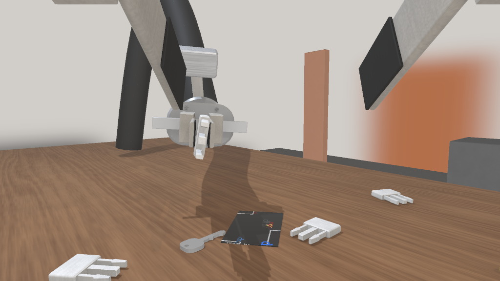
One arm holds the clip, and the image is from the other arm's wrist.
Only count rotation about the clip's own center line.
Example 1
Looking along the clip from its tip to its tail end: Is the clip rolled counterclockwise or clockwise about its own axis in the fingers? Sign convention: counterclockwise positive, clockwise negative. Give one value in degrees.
-6.8

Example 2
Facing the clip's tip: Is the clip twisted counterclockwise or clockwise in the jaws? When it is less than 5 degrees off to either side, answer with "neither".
Clockwise

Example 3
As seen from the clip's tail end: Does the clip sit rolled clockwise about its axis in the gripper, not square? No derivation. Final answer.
No

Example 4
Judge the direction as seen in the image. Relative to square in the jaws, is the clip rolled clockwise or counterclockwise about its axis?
Clockwise
